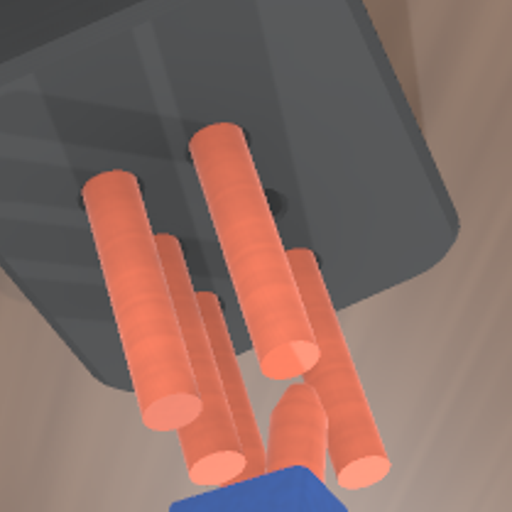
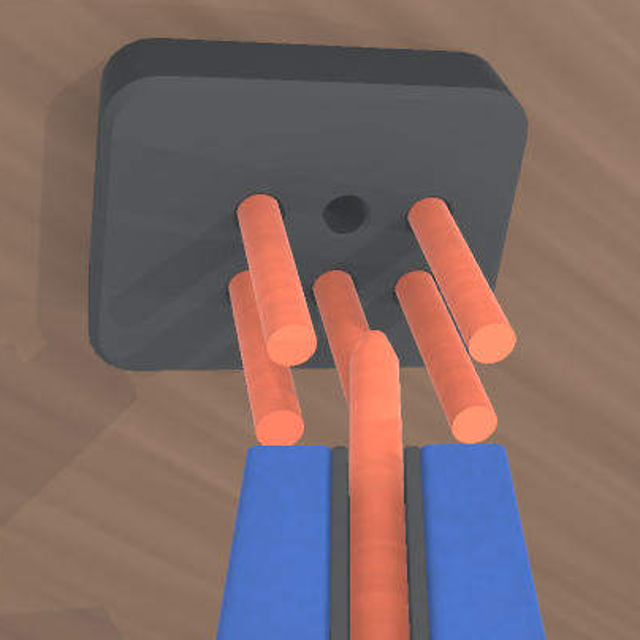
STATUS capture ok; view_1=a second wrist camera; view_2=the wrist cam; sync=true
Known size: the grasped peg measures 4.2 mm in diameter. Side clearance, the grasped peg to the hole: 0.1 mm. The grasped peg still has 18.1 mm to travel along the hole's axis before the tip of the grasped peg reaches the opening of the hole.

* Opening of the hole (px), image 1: (256, 210)
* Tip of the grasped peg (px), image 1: (300, 392)
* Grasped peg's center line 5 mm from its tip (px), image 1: (296, 448)
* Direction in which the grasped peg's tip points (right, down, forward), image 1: [0.01, -0.71, 0.70]
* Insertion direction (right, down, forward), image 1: [-0.31, -0.72, 0.62]
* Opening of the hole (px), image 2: (345, 216)
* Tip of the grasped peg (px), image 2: (373, 338)
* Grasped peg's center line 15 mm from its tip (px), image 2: (376, 498)
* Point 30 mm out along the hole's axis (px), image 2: (422, 420)
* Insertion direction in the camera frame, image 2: [-0.18, -0.39, 0.90]
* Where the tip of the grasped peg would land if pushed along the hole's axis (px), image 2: (333, 226)
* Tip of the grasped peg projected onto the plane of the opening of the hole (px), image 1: (239, 209)
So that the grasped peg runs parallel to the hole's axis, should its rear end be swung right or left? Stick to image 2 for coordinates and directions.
Right
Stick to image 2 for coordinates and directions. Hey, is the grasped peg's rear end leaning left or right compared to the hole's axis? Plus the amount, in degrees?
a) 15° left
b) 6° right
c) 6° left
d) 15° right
a
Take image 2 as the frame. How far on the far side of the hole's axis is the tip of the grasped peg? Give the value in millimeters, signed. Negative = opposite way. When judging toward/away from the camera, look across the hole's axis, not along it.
0.6
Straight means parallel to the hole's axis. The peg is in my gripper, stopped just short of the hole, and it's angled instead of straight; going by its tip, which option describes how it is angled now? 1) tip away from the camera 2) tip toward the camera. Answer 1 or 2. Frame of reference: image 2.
2
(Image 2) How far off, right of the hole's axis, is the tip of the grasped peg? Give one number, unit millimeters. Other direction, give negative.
-1.5
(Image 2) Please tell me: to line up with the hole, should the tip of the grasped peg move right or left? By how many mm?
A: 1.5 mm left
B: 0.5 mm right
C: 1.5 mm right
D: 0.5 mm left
C
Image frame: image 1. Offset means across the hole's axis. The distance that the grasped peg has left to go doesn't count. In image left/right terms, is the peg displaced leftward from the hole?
Yes
